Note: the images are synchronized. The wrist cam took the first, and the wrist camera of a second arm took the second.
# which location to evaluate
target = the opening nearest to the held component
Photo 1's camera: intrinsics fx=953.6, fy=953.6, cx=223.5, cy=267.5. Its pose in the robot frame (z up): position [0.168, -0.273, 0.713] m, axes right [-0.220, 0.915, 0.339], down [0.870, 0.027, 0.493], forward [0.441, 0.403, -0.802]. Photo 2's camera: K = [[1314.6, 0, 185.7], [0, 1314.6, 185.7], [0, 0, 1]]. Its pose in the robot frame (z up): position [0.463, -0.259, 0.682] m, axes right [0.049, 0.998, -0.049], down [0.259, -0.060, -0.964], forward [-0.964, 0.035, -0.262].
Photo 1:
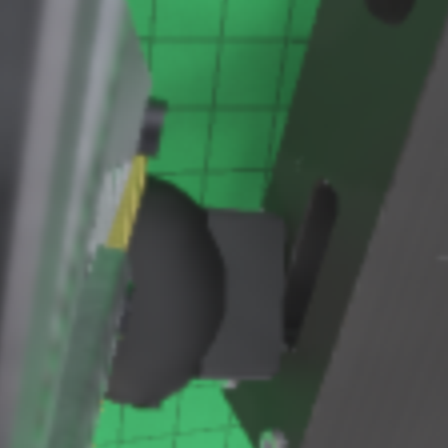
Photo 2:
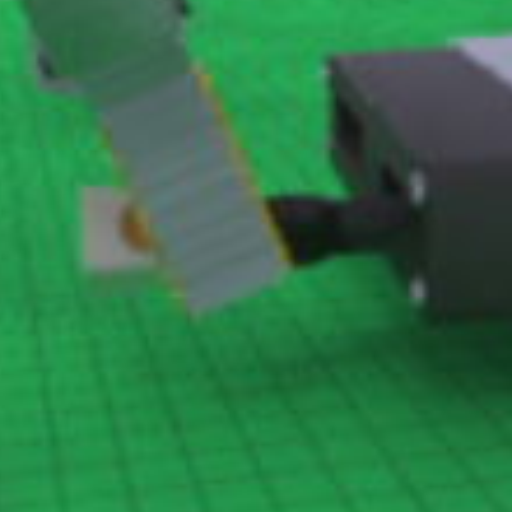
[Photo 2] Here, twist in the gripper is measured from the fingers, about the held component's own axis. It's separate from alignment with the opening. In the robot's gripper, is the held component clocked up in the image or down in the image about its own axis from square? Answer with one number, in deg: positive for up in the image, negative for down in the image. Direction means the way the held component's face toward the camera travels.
25
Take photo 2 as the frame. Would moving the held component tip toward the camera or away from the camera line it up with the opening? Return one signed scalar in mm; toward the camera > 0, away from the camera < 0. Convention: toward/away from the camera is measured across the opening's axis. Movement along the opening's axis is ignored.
-5.4
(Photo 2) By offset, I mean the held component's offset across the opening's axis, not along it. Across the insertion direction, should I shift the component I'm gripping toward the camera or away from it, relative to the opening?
I should shift it away from the camera.
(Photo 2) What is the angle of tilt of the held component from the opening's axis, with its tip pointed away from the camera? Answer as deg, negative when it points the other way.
0
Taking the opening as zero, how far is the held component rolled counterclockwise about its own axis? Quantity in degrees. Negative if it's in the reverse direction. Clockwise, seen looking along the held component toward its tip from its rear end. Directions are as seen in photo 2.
31
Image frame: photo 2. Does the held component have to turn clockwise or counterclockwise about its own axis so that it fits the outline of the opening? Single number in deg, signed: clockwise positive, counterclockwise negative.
31
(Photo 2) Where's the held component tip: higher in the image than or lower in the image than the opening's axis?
lower
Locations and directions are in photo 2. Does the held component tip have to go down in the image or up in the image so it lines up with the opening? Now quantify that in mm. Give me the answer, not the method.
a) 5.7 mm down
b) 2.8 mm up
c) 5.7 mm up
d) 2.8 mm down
c
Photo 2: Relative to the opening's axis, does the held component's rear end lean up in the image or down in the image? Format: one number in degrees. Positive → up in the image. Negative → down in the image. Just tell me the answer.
-1
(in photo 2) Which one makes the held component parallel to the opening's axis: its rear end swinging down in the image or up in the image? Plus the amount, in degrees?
1 deg up
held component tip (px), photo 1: (273, 295)
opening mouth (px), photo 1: (303, 267)
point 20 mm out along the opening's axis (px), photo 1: (166, 261)
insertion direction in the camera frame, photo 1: [0.91, 0.04, 0.41]
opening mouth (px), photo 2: (393, 194)
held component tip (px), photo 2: (395, 224)
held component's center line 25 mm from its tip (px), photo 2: (262, 233)
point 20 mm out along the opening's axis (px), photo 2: (289, 200)
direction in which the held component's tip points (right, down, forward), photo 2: [1.00, -0.07, 0.01]
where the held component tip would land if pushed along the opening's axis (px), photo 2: (400, 224)
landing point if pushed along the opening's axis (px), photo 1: (279, 295)
